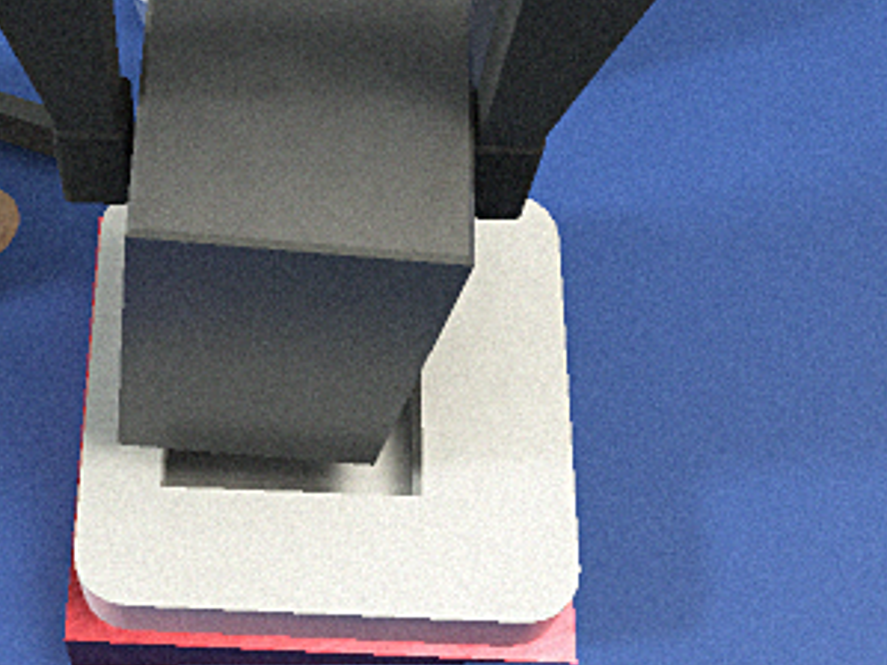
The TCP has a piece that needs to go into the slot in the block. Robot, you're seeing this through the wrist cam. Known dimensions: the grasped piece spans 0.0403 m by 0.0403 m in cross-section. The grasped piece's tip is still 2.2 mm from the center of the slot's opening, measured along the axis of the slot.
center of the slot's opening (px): (293, 373)
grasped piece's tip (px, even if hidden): (251, 341)
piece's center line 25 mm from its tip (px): (268, 267)
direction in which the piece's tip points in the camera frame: [-0.03, 0.37, 0.93]
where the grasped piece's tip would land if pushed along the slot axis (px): (251, 347)
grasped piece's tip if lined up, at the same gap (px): (294, 367)

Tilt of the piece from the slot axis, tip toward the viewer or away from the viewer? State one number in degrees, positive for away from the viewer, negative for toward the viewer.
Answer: 1

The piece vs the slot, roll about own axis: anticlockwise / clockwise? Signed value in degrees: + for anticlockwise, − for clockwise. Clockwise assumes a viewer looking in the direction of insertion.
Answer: -1

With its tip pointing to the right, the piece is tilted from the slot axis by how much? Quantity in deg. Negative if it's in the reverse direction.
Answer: -5

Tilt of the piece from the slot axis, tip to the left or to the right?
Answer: left

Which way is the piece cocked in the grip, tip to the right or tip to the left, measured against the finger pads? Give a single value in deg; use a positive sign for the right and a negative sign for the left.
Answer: -5

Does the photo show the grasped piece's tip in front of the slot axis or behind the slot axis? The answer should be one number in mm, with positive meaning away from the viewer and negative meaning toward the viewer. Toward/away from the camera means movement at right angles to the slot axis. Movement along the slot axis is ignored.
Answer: 4.3

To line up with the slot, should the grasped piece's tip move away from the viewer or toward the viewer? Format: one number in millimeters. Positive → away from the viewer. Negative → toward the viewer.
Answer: -4.3
